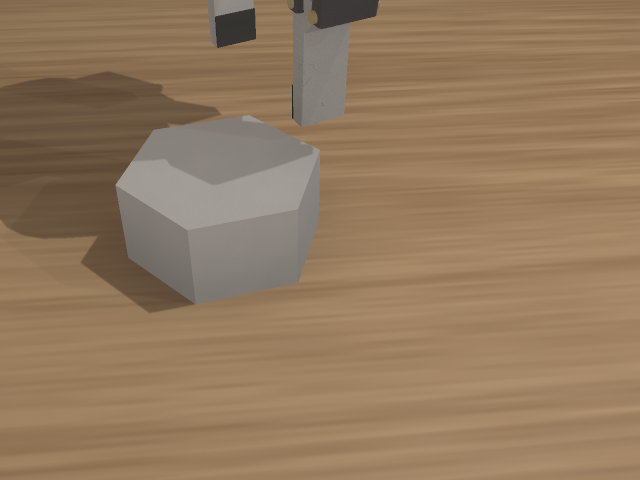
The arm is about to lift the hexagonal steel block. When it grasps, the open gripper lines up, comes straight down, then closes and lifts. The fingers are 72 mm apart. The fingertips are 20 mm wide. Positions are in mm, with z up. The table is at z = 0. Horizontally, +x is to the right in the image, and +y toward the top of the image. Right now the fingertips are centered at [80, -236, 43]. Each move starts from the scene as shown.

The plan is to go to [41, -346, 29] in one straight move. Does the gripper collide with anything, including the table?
Yes.

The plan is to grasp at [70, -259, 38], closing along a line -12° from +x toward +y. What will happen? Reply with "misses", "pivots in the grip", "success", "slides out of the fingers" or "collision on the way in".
misses

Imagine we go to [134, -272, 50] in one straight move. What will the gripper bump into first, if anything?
Nothing
